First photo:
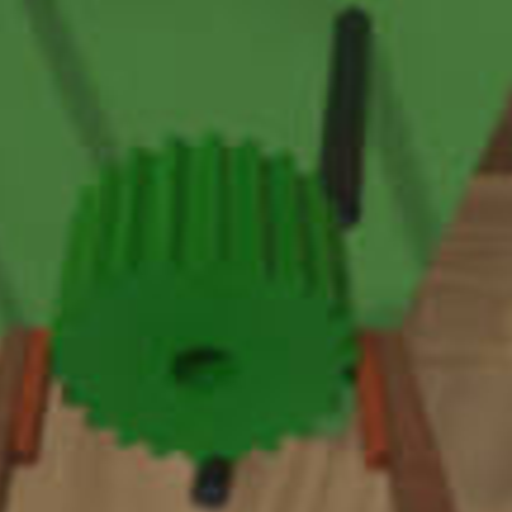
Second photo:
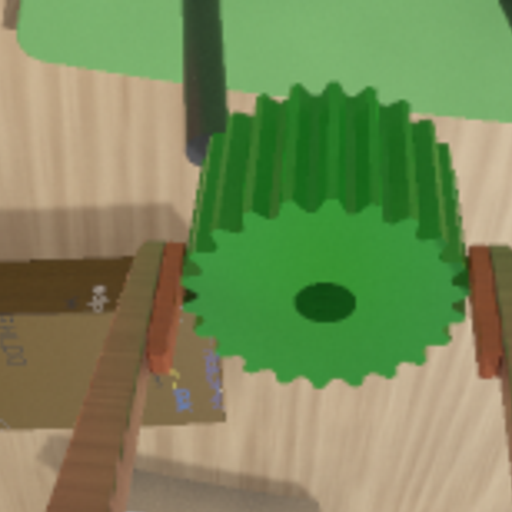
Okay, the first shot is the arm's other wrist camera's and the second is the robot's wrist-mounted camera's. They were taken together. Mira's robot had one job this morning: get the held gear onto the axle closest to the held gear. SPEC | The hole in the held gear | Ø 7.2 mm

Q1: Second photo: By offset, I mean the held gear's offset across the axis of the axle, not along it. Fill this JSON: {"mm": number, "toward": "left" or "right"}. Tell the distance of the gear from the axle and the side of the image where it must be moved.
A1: {"mm": 15.3, "toward": "left"}
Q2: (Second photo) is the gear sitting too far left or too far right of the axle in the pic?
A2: too far right
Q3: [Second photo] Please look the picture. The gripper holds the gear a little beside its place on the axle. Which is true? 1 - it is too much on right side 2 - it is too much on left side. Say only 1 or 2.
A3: 1
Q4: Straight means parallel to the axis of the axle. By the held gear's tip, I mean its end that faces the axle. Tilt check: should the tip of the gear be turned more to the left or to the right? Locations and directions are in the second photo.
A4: left
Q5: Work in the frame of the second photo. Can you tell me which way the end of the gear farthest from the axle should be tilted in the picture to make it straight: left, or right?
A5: Right
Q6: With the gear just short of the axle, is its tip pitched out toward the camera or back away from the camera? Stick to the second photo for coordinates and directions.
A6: Back away from the camera
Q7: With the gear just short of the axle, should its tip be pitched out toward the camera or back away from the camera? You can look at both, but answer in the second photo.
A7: Out toward the camera
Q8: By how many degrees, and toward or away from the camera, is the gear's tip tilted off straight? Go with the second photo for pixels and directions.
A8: 2.9 degrees, away from the camera.
